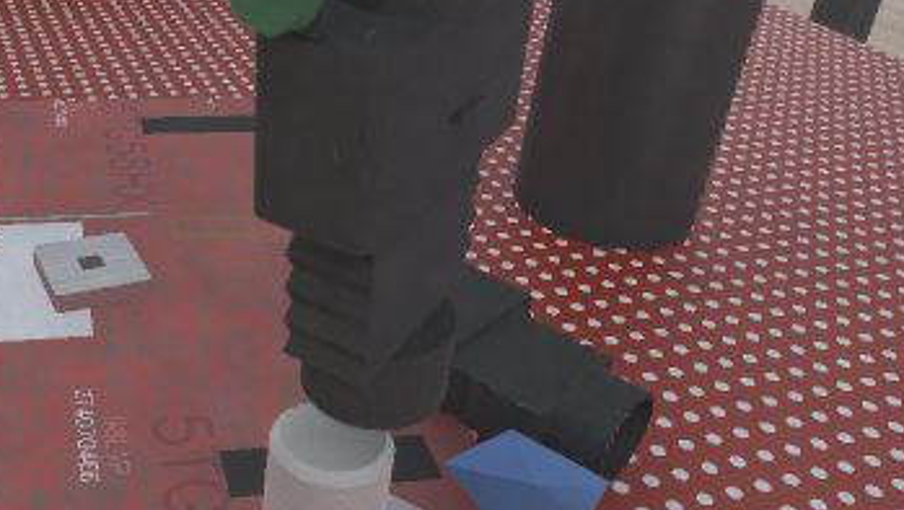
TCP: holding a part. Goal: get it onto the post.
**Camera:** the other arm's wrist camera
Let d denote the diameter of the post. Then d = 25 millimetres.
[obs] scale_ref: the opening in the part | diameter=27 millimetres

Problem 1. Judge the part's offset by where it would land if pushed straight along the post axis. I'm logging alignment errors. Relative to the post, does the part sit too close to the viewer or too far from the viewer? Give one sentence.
It sits too far from the viewer.

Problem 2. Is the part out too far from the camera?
Yes

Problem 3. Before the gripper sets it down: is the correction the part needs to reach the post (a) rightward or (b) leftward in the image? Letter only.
b

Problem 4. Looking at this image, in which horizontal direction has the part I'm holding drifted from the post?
To the right.

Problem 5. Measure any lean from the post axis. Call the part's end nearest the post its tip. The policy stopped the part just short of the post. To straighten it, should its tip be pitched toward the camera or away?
Its tip should be pitched toward the camera.

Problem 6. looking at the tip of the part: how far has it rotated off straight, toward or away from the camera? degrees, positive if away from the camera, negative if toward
+4°

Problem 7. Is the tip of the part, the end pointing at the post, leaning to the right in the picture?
Yes
